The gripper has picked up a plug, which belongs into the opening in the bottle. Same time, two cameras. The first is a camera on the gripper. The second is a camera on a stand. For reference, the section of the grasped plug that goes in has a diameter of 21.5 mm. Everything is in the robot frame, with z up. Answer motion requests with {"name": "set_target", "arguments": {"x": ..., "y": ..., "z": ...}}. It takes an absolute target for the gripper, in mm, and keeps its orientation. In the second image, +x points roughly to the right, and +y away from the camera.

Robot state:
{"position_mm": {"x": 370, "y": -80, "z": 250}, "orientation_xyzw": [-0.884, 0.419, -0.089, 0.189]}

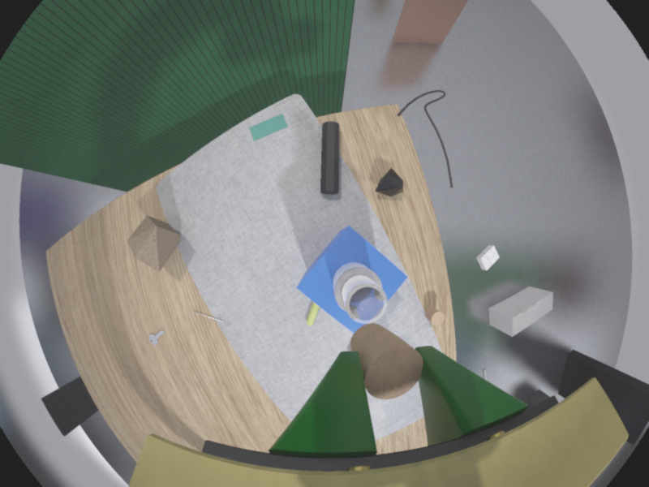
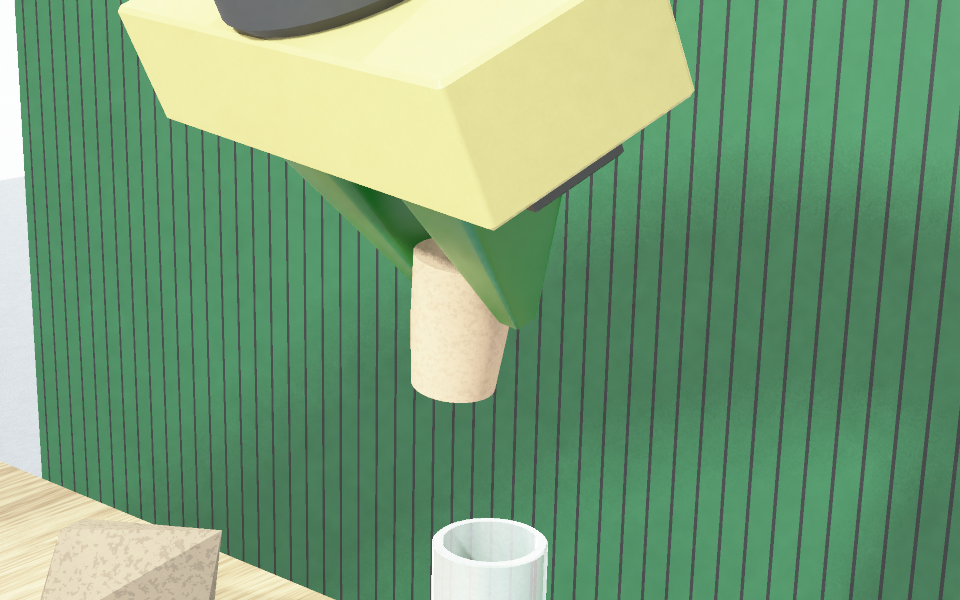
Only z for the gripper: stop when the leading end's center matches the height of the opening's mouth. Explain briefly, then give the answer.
Now at {"x": 370, "y": -80, "z": 250}
Move by {"x": 0, "y": 0, "z": -38}
x: 370 + 0 = 370
y: -80 + 0 = -80
z: 250 - 38 = 212
Answer: {"name": "set_target", "arguments": {"x": 370, "y": -80, "z": 212}}
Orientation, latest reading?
[-0.884, 0.419, -0.089, 0.189]
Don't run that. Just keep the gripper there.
{"name": "set_target", "arguments": {"x": 370, "y": -80, "z": 250}}
